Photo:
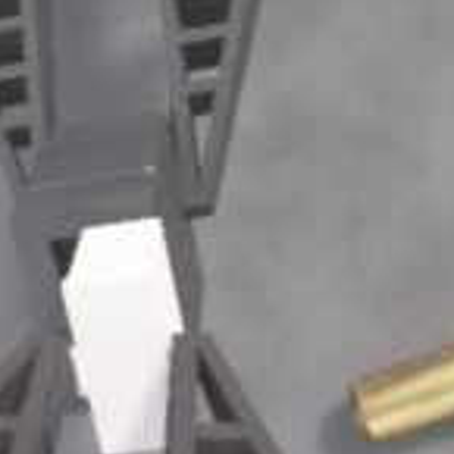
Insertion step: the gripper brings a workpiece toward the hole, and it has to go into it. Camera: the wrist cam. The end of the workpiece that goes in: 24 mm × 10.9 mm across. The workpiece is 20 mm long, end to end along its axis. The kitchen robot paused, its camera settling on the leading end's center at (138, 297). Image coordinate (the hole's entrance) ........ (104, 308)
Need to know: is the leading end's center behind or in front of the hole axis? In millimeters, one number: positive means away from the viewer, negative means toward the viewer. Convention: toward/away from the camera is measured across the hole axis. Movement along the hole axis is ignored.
-4
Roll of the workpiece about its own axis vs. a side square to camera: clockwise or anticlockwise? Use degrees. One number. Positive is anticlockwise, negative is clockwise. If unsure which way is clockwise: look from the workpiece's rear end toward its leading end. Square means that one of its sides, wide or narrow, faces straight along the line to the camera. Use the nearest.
21
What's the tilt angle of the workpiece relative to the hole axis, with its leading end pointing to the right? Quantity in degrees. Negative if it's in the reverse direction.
0
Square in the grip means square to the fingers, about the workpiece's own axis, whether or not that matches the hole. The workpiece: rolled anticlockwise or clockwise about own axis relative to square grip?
Anticlockwise
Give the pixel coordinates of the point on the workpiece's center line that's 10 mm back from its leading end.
(132, 331)
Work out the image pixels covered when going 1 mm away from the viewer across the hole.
5.9
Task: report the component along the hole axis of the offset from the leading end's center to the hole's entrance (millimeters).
2 mm
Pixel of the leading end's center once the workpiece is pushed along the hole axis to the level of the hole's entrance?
(139, 290)
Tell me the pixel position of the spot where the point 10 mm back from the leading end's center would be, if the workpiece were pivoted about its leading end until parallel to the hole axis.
(132, 331)
